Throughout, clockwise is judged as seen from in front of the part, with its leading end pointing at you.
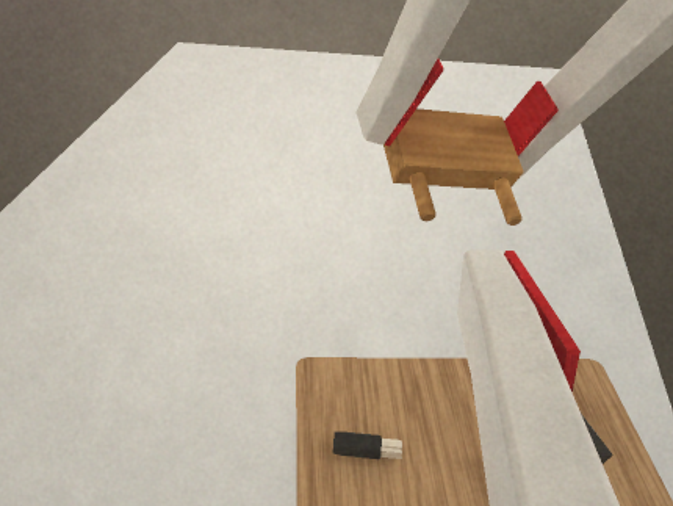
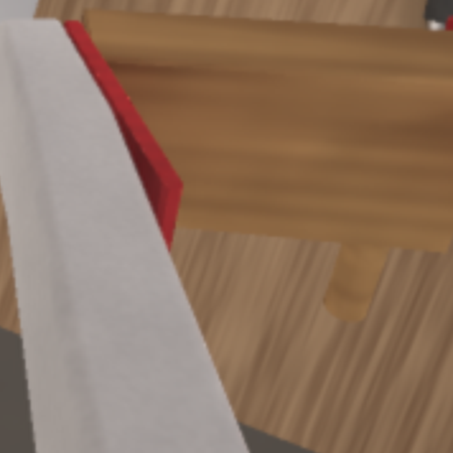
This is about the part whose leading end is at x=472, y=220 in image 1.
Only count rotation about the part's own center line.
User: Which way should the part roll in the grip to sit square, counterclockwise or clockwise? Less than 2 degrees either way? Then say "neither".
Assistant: Clockwise
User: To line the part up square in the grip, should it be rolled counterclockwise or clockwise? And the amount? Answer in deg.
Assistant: Clockwise, 11.9 degrees
